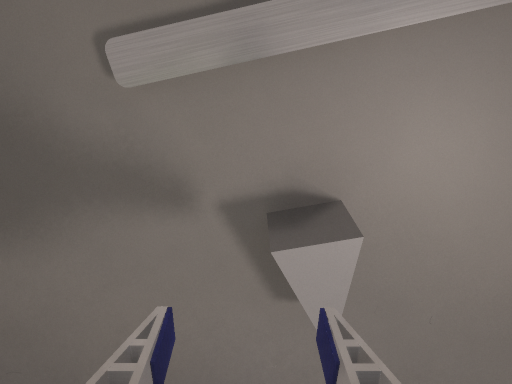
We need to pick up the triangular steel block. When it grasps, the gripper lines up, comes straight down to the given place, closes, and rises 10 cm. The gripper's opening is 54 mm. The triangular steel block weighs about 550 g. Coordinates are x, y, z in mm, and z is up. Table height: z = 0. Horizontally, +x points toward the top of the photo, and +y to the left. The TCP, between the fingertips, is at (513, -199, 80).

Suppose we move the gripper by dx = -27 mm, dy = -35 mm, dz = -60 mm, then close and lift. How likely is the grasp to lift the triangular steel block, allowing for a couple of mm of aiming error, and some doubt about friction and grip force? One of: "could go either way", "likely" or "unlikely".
likely

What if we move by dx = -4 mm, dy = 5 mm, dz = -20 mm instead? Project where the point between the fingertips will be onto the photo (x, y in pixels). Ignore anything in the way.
(234, 295)

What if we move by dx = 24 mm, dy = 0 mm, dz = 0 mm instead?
(245, 270)
